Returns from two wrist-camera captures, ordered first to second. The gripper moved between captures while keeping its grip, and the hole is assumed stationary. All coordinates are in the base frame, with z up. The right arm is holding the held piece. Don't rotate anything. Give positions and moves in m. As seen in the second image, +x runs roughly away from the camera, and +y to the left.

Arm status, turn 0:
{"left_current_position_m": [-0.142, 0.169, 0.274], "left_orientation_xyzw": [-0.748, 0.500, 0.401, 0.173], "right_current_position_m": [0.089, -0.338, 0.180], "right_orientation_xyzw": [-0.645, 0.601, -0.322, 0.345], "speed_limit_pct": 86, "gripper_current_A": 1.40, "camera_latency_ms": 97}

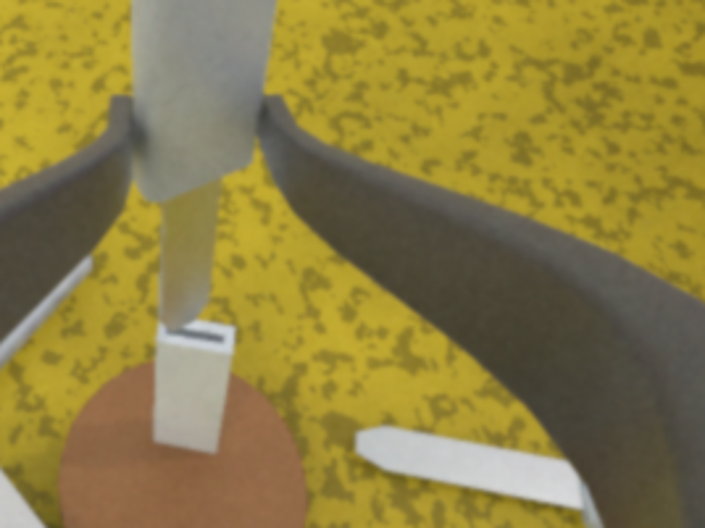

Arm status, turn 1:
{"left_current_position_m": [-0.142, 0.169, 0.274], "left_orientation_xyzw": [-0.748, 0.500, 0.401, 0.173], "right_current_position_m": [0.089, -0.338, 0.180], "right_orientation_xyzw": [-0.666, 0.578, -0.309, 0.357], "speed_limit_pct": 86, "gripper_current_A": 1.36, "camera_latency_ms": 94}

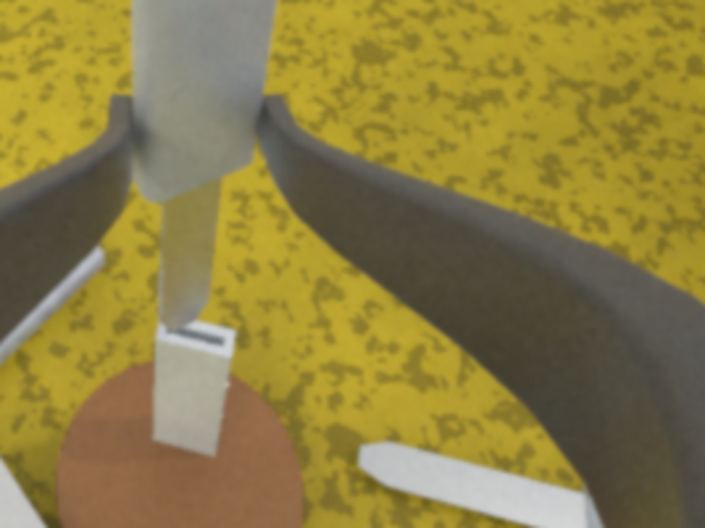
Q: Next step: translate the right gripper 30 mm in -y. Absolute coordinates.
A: [0.089, -0.368, 0.180]
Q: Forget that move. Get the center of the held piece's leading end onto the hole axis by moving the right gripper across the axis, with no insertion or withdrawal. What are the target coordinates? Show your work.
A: Now at [0.089, -0.338, 0.180]
Move by [0.000, -0.003, 0.000]
x: 0.089 + 0.000 = 0.089
y: -0.338 - 0.003 = -0.341
z: 0.180 + 0.000 = 0.180
Final answer: [0.089, -0.341, 0.180]
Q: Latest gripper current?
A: 1.36 A
